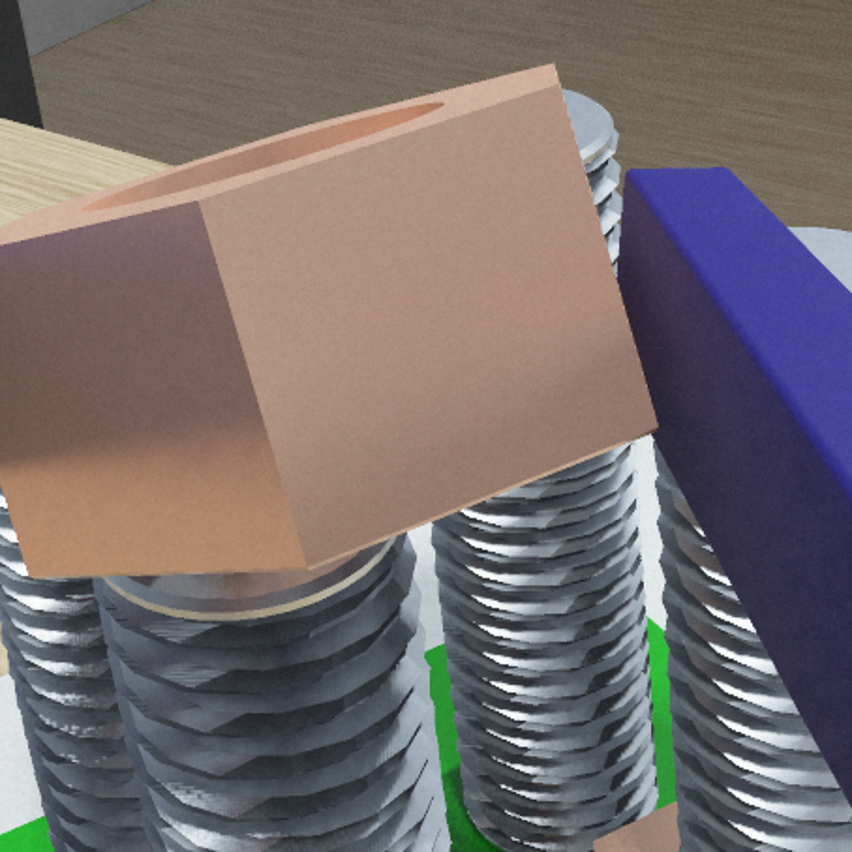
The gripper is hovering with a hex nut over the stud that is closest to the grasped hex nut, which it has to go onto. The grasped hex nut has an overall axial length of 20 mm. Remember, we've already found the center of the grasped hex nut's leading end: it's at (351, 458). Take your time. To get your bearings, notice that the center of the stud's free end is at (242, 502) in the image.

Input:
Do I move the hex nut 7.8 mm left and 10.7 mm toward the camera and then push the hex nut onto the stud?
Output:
No. That move goes the wrong way. Tilt the hex nut's rear end 7.7° right and 20.6° toward the camera, pivoting on its leading end. Move the hex nut 7.8 mm left and 10.7 mm away from the camera. Then slide it straight on.
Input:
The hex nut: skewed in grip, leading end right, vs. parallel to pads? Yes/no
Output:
Yes
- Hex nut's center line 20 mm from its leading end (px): (263, 161)
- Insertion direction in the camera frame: [0.16, 0.91, 0.39]
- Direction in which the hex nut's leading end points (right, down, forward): [0.29, 0.96, 0.03]
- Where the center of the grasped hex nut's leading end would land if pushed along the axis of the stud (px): (367, 578)
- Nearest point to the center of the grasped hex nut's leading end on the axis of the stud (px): (223, 390)
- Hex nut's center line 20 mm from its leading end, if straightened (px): (312, 179)
